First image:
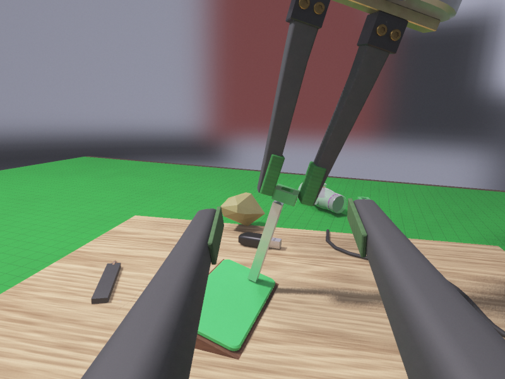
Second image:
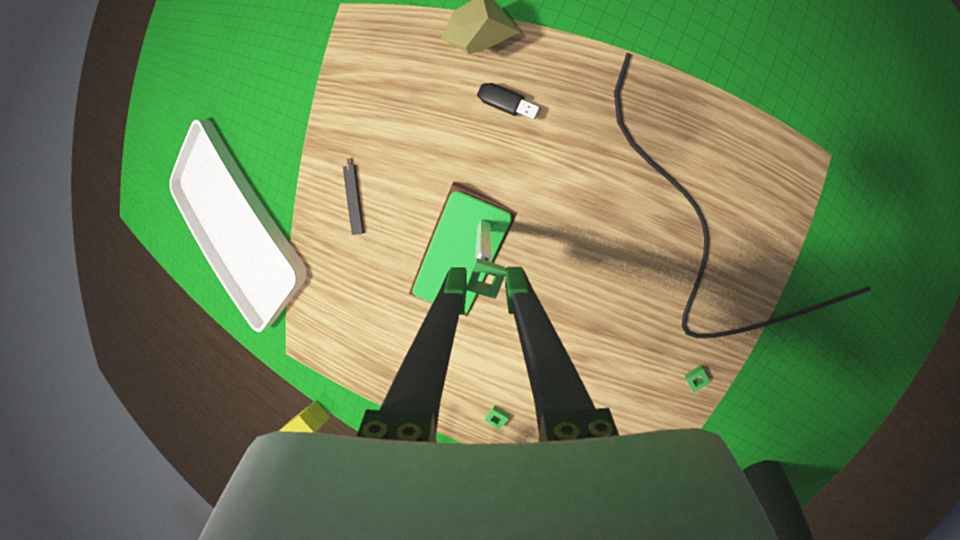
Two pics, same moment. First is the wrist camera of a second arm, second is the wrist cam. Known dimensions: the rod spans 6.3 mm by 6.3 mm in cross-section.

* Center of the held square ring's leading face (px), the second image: [486, 275]
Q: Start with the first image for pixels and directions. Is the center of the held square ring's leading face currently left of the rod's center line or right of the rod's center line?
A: Right
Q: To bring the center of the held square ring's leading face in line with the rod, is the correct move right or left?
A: Left
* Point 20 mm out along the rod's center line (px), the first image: [288, 172]
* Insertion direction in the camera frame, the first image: [-0.28, 0.91, 0.31]
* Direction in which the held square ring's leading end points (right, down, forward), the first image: [-0.26, 0.92, 0.29]
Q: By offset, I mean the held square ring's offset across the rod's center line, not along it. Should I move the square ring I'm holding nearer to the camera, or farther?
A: I should move it farther.
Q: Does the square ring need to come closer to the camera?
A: No.
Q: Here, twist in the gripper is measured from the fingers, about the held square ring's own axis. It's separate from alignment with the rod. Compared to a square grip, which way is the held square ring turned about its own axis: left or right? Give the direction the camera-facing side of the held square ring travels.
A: Left
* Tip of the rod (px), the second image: [483, 260]
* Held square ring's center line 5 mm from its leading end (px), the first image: [286, 192]
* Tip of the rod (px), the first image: [279, 200]
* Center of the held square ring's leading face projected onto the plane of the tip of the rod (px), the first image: [282, 205]
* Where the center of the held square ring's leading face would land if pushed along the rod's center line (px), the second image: [486, 272]
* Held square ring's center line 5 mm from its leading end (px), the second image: [486, 279]
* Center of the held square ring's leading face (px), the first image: [284, 199]
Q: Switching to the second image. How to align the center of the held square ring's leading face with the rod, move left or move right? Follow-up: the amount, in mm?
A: Left, 1 mm
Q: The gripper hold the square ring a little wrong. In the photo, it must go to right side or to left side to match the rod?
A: Left side
